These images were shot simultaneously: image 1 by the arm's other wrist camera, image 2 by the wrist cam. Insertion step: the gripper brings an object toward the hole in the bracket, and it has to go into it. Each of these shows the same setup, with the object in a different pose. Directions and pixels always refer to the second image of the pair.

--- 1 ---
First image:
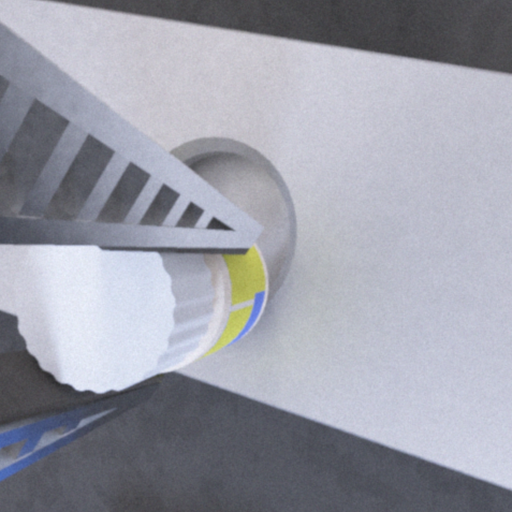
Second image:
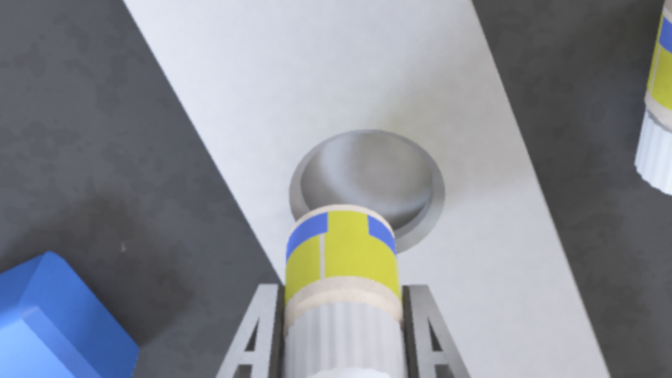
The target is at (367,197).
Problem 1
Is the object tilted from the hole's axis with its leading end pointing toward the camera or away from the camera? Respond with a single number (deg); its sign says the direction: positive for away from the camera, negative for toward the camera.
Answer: -8
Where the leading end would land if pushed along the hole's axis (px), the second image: (340,223)
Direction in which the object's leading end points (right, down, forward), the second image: [-0.03, -0.52, 0.85]

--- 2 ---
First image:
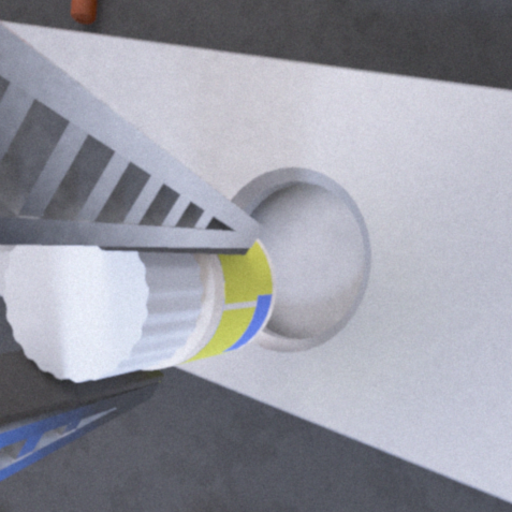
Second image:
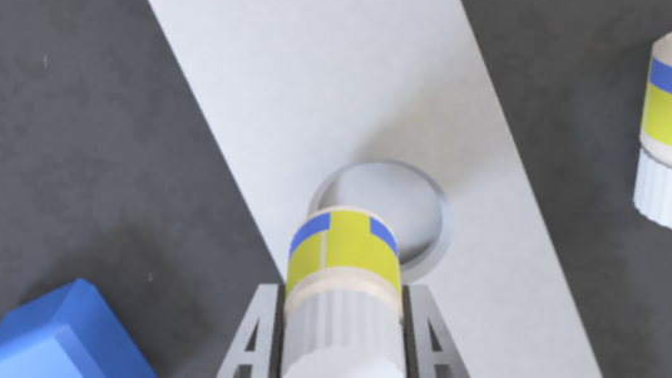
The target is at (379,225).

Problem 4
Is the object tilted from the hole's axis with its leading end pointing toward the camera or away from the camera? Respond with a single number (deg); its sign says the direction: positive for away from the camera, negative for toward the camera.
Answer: -8
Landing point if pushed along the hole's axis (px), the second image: (345,216)
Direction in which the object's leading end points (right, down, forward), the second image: [0.00, -0.41, 0.91]

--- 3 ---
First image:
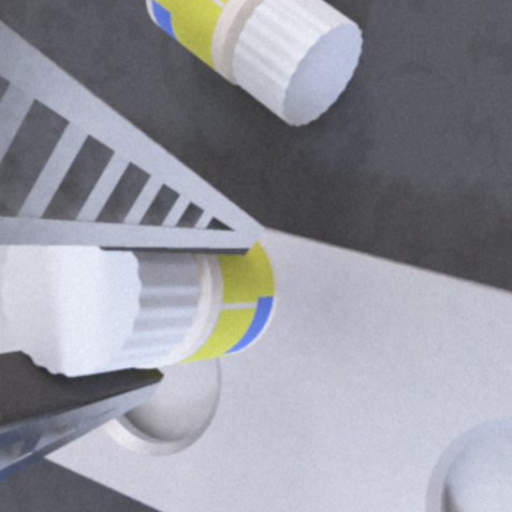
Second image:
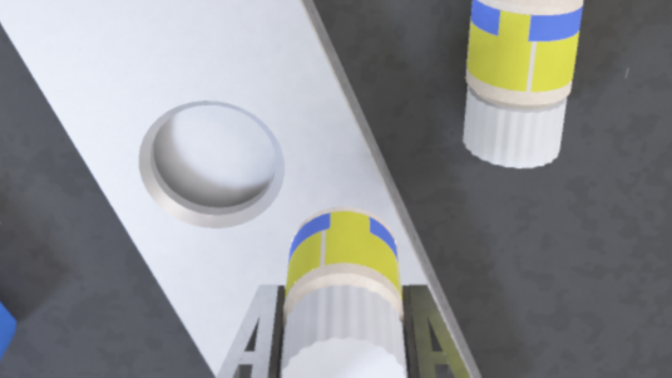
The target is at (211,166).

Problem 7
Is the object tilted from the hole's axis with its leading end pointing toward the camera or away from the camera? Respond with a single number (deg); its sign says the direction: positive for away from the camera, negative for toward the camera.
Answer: 0
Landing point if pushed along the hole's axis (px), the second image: (343,203)
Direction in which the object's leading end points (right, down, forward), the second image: [0.00, -0.36, 0.93]

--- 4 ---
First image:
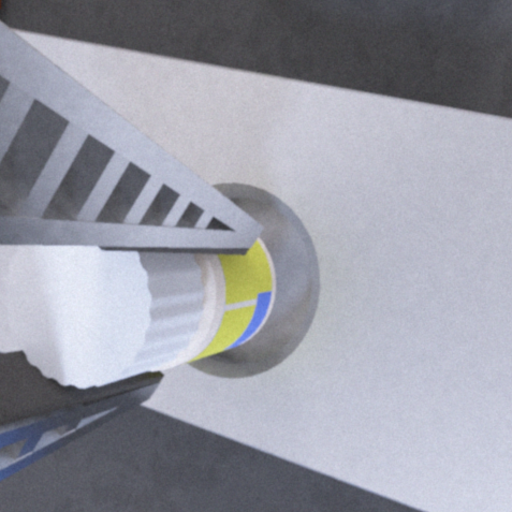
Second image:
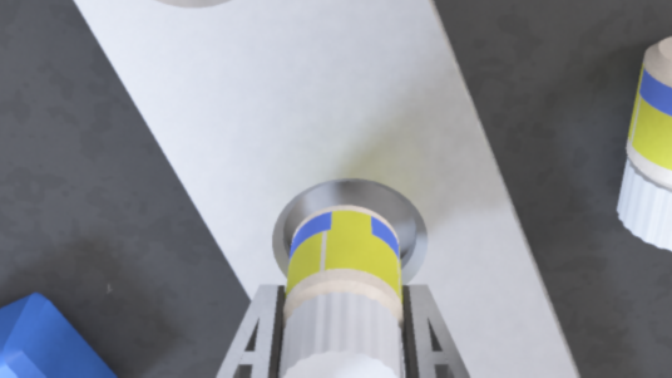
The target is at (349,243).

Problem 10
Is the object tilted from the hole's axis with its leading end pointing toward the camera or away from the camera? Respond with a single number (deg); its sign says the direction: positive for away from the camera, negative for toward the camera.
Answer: -2
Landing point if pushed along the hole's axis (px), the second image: (345,240)
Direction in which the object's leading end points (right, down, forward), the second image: [0.02, -0.44, 0.90]

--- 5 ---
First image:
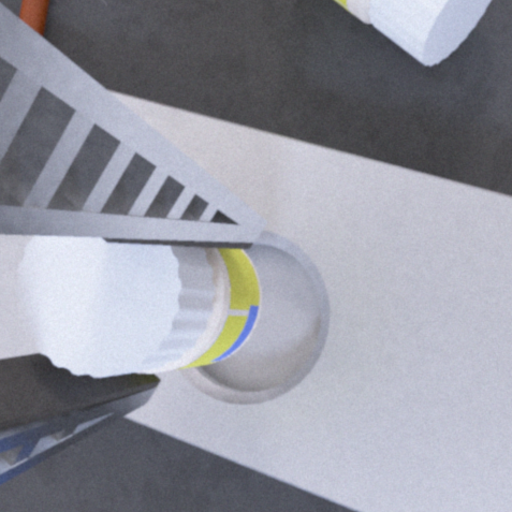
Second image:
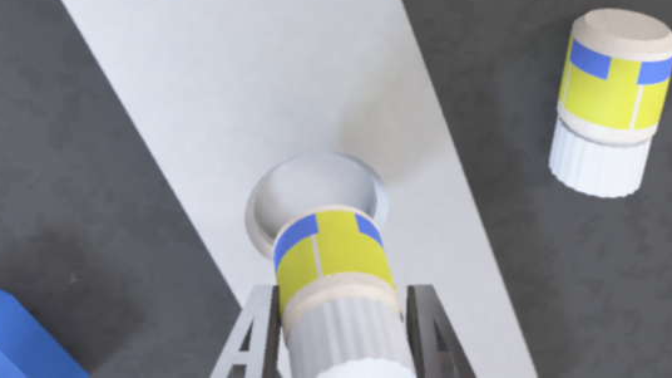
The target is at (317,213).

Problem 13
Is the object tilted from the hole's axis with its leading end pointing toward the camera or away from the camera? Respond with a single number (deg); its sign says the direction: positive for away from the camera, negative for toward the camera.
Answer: -5
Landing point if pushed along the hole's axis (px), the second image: (316,200)
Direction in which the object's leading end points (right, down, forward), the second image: [-0.16, -0.48, 0.86]

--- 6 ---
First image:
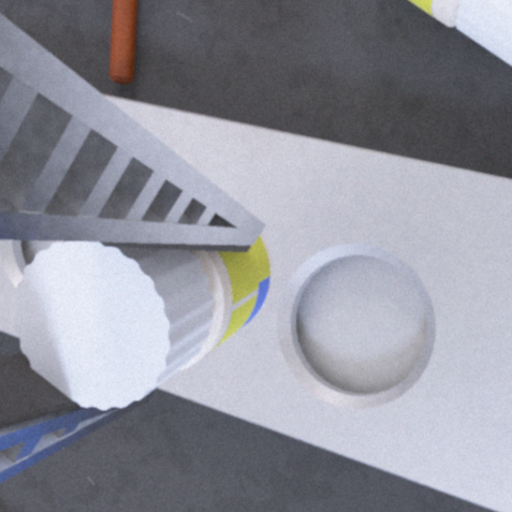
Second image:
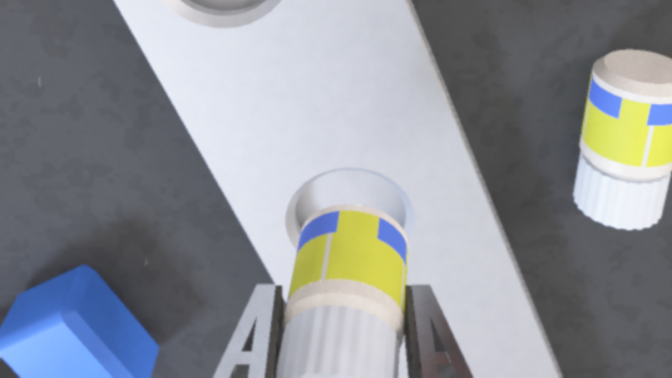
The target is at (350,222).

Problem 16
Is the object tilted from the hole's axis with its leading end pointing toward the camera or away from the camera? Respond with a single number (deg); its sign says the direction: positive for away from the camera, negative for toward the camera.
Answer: -10
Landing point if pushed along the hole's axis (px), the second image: (353,156)
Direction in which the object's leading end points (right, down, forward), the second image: [0.11, -0.56, 0.82]
